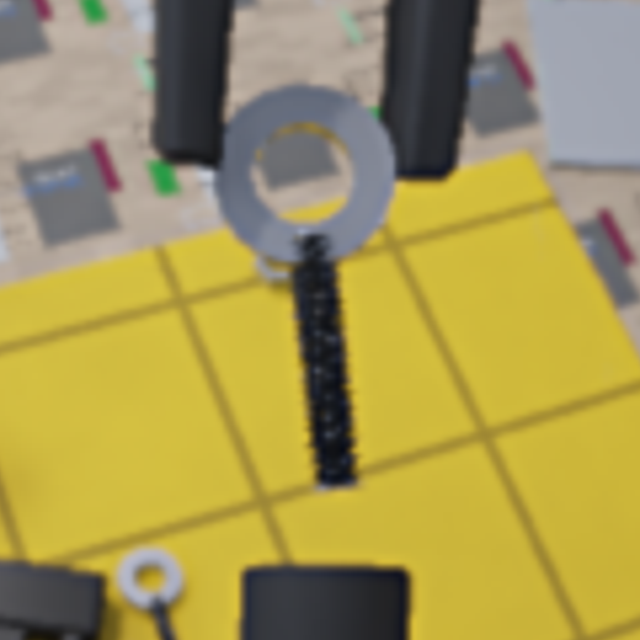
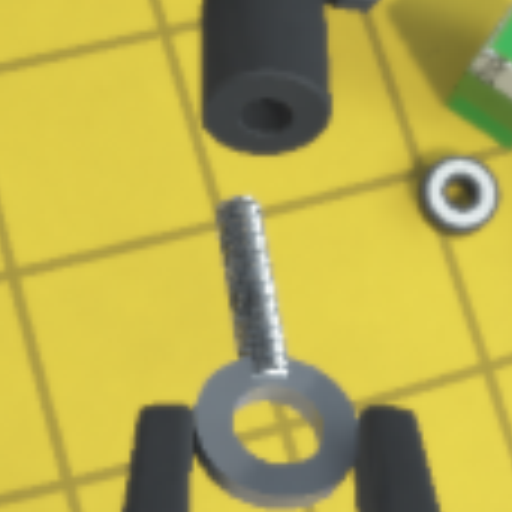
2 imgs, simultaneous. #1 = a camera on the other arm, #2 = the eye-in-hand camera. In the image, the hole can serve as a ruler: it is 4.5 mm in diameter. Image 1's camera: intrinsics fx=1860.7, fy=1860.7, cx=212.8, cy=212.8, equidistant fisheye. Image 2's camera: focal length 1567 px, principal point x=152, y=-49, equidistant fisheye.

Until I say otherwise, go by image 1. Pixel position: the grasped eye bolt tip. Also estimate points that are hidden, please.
x=338, y=490
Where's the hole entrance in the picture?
x=326, y=567
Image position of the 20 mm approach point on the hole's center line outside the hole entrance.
x=328, y=268
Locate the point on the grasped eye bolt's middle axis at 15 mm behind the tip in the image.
x=314, y=276
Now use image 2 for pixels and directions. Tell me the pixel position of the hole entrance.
x=265, y=117
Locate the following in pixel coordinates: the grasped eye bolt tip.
x=237, y=209
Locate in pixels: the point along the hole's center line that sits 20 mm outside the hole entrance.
x=269, y=313
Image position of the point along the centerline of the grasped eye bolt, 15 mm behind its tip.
x=261, y=354
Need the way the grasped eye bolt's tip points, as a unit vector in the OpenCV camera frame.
[-0.09, -0.66, 0.74]
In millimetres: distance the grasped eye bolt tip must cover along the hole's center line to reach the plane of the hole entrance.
6 mm
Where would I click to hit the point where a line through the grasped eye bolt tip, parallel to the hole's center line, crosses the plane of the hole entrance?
x=237, y=158
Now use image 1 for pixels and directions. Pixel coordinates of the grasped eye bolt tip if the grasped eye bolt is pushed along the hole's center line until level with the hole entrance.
x=337, y=572
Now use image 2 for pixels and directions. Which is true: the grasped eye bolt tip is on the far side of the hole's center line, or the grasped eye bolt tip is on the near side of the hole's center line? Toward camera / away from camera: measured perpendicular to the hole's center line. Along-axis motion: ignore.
Far side
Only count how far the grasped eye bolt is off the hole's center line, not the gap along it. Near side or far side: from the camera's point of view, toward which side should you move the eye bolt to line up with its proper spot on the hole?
Near side
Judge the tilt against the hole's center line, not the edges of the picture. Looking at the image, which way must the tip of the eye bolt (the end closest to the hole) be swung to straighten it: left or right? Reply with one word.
right
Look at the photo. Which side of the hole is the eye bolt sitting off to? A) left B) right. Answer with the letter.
A
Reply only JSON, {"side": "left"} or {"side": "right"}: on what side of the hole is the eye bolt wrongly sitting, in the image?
{"side": "left"}
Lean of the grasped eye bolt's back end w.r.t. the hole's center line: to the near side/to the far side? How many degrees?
1.3° to the near side
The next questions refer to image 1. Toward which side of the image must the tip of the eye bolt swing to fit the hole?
Left
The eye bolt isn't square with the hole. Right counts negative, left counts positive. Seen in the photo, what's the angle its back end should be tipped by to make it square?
-6.7°
